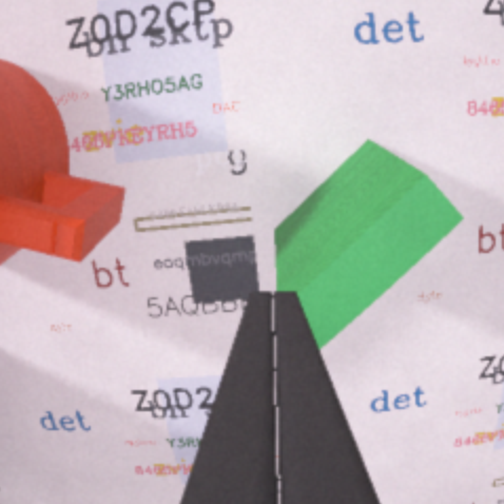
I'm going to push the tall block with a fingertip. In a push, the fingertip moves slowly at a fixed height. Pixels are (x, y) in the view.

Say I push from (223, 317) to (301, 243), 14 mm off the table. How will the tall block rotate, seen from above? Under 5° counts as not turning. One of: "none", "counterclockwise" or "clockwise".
none
